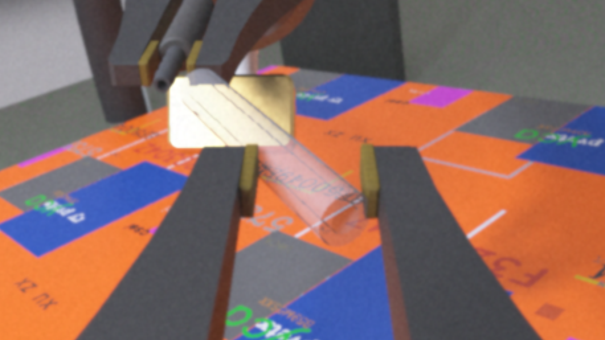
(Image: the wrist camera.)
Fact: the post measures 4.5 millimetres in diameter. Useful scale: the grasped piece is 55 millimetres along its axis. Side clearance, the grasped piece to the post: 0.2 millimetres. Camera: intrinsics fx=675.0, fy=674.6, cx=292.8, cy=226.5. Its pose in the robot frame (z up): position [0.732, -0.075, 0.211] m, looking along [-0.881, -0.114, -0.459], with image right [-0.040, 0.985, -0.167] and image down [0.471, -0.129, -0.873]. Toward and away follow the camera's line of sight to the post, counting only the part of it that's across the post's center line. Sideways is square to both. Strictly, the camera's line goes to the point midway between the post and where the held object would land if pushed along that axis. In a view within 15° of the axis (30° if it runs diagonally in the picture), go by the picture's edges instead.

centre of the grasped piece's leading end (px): (200, 89)
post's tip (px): (162, 85)
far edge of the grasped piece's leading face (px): (193, 110)
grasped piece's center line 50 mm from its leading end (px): (328, 204)
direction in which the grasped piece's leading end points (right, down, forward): [-0.49, -0.49, 0.72]
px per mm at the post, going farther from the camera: 4.4
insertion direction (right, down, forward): [0.02, -0.56, 0.83]
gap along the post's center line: 2.3 mm
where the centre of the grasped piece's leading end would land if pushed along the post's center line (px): (201, 85)
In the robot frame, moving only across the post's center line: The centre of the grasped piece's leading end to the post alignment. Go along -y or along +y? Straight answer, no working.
-y
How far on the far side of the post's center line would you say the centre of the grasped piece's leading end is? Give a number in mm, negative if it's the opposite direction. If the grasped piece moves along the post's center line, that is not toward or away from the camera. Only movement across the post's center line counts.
-3.6
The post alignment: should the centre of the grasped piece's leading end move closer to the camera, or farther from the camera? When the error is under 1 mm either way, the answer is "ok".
farther
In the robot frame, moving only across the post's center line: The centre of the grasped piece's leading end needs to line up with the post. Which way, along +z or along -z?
+z
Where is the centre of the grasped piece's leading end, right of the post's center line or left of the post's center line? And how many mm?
right, 7.4 mm
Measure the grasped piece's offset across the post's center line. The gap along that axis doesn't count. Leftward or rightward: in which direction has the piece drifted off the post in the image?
Rightward
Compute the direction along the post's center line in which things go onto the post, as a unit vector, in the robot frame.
[-0.99, 0.00, 0.11]
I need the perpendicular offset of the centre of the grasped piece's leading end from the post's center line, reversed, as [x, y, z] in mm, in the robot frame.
[0.1, -8.1, 1.4]
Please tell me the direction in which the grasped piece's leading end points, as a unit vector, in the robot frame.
[-0.85, -0.50, 0.18]
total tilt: 30 degrees
